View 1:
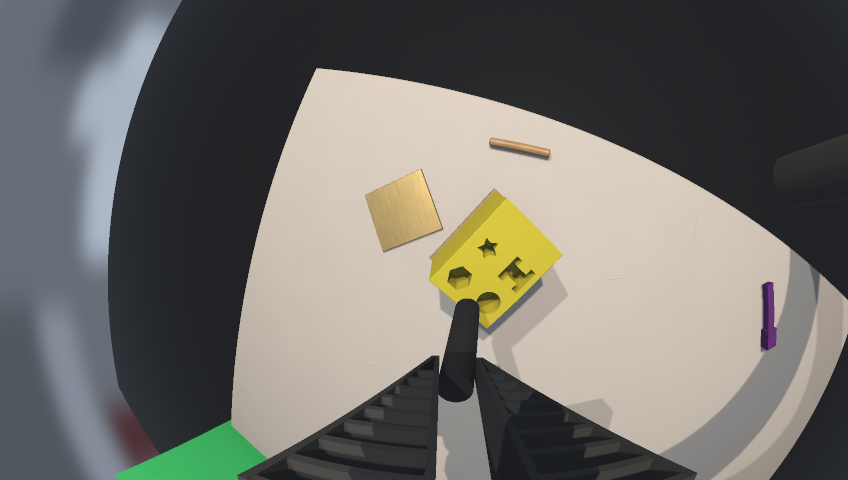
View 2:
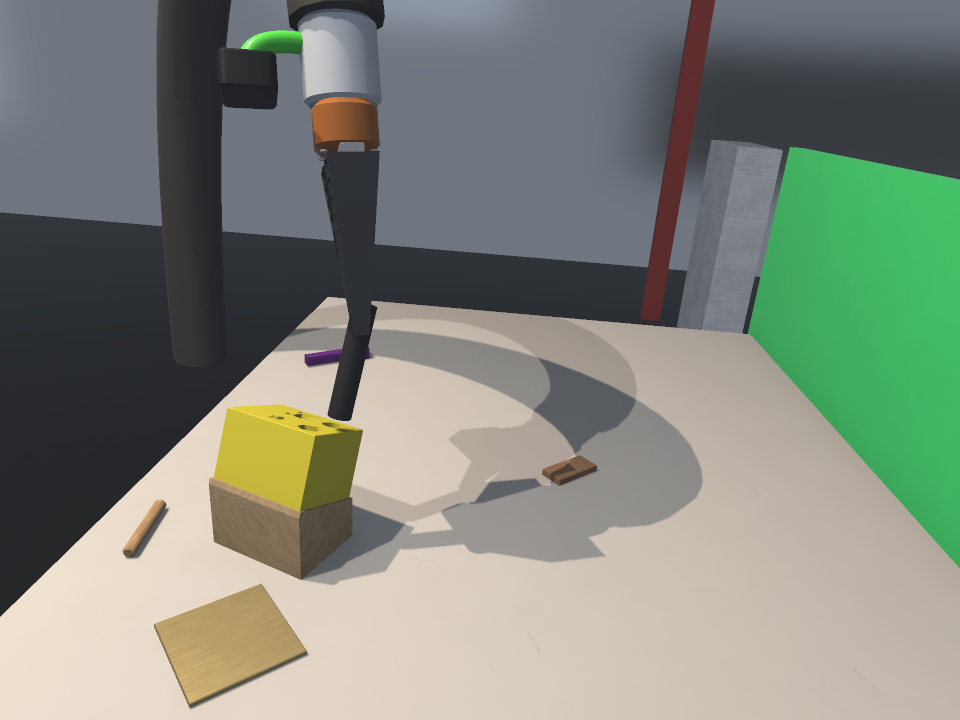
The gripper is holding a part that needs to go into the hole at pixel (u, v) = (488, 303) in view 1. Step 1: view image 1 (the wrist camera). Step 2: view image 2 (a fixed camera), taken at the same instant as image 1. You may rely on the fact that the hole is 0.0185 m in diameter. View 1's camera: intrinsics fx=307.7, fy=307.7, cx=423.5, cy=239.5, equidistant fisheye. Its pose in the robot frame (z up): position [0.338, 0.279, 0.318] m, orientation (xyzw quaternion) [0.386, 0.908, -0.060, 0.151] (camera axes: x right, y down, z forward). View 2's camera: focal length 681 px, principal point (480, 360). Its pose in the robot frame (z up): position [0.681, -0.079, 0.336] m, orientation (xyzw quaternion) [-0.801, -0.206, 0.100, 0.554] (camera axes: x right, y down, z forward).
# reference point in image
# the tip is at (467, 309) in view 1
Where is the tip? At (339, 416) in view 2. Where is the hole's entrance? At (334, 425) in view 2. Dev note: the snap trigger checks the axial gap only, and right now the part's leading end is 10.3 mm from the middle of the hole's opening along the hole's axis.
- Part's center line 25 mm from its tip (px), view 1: (464, 326)
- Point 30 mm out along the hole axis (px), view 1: (493, 322)
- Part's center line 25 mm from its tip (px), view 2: (346, 384)
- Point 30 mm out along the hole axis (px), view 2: (342, 387)
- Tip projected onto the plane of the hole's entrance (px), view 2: (336, 430)
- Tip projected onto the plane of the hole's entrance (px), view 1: (466, 303)
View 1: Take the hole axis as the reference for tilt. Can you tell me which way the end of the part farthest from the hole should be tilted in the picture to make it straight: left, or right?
Right
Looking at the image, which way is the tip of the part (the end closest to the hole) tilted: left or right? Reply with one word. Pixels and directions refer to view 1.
right
